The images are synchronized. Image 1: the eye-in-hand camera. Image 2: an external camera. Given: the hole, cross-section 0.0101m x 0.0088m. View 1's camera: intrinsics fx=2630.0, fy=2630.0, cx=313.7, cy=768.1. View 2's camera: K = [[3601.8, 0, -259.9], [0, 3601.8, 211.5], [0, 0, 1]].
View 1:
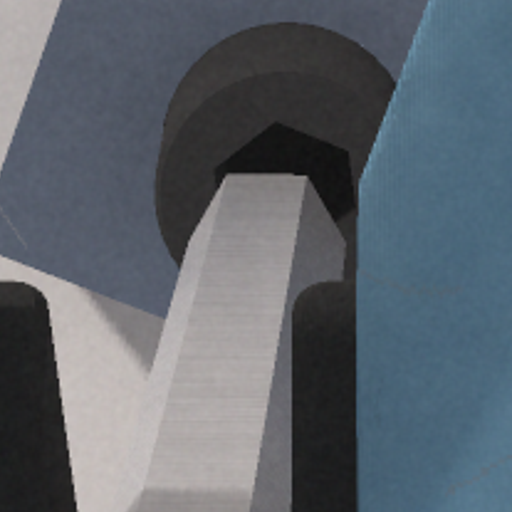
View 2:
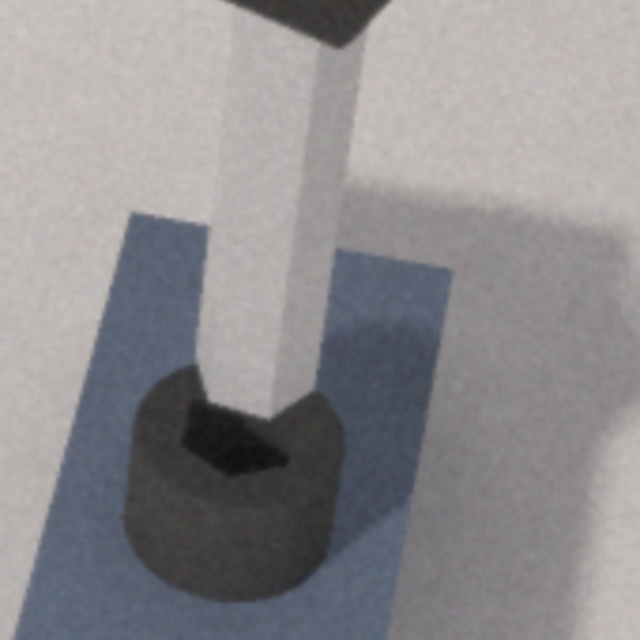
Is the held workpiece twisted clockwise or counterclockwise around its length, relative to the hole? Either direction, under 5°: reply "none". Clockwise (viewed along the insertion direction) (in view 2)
Counterclockwise

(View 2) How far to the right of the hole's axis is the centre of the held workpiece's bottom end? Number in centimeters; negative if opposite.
0.1

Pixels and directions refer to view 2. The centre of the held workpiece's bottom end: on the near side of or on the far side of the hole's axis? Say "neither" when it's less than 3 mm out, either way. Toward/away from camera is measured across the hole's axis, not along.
neither

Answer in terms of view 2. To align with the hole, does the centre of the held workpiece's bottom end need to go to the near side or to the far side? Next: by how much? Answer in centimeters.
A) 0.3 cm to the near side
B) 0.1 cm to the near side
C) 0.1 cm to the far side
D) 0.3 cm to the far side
C
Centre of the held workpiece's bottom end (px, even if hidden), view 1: [268, 239]
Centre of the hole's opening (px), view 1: [286, 198]
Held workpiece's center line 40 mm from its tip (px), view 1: [219, 480]
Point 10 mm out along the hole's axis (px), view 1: [285, 246]
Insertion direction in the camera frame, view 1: [0.00, -0.49, 0.87]
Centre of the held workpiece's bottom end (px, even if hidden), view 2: [253, 376]
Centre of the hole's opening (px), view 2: [239, 432]
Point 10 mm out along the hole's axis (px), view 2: [250, 347]
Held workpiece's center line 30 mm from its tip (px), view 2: [288, 110]
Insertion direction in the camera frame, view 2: [0.01, 0.72, 0.70]
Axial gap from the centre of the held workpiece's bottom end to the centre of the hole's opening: 0.8 cm
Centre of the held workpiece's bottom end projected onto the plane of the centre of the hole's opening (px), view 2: [245, 442]
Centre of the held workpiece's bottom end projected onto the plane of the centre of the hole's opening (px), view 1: [269, 202]
